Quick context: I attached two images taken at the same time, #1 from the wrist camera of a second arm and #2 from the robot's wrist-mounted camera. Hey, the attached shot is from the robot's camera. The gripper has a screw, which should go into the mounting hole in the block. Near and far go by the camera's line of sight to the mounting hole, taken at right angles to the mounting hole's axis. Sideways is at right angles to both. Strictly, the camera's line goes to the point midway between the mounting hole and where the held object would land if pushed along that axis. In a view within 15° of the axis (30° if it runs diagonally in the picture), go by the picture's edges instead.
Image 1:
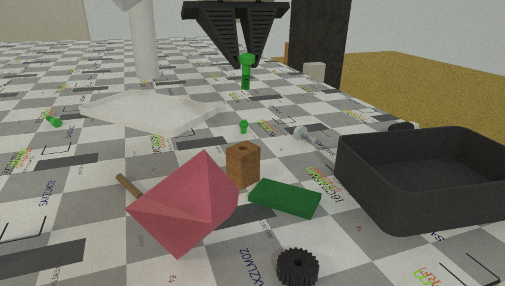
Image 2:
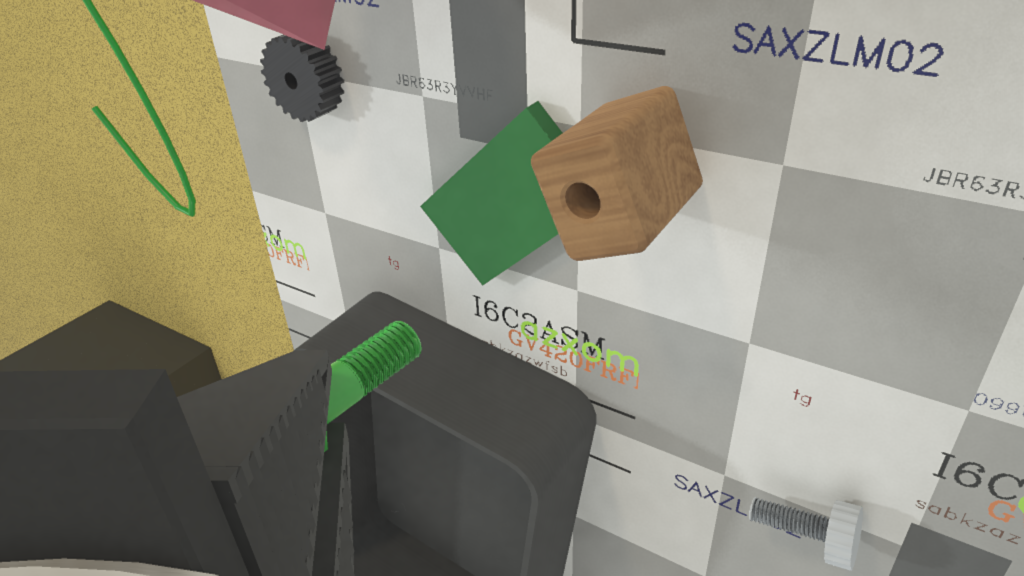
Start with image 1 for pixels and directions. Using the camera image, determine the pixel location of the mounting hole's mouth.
(243, 147)

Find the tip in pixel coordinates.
(245, 88)

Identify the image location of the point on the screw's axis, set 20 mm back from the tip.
(246, 67)

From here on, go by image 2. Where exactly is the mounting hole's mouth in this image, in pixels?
(580, 202)

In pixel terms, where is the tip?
(406, 338)

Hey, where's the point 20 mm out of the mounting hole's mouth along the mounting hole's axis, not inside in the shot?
(538, 239)

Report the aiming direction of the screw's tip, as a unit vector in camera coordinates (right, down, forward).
[0.62, -0.46, 0.64]

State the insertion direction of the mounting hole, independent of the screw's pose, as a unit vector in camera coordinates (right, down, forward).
[0.53, -0.49, 0.69]

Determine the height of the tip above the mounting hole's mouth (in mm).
62

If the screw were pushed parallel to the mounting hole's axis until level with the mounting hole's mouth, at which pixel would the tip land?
(566, 200)

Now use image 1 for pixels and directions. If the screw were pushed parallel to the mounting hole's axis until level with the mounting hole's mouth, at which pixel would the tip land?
(244, 149)

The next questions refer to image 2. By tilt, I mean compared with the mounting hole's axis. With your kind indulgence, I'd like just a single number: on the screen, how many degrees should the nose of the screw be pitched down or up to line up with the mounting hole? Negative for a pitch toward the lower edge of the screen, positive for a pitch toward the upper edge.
+5°

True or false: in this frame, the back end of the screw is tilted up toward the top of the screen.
True

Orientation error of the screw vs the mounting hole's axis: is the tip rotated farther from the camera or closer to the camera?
Closer

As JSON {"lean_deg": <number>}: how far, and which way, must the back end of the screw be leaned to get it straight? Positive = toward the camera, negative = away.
{"lean_deg": 4}

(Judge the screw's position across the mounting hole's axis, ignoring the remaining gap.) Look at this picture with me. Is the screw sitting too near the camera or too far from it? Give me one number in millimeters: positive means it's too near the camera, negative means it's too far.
-3 mm

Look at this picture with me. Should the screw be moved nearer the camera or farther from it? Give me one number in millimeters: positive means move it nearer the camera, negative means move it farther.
+3 mm

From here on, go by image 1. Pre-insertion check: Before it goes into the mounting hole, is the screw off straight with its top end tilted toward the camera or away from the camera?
Its top end is tilted 6° toward the camera.

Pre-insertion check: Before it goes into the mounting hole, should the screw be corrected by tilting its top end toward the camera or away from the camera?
Its top end should be tilted 6° away from the camera.
